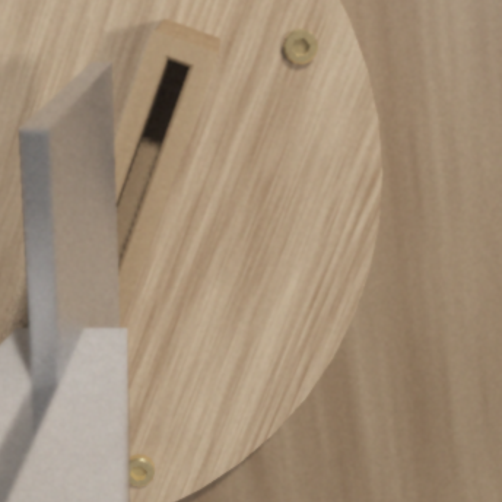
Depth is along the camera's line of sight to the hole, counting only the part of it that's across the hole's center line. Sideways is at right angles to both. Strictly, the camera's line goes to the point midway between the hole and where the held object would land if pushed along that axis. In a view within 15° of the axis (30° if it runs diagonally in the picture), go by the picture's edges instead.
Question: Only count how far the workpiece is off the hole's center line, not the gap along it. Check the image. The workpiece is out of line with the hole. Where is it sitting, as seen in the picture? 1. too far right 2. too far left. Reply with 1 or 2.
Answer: 1

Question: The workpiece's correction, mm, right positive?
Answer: -1 mm

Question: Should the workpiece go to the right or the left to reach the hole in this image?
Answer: The left

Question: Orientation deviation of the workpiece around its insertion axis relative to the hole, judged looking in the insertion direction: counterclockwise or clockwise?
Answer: counterclockwise

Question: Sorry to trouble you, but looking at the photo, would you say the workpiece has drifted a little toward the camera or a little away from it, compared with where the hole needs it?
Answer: toward

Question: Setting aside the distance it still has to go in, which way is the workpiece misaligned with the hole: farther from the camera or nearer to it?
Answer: Nearer

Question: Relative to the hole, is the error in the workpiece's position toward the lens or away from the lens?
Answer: Toward the lens
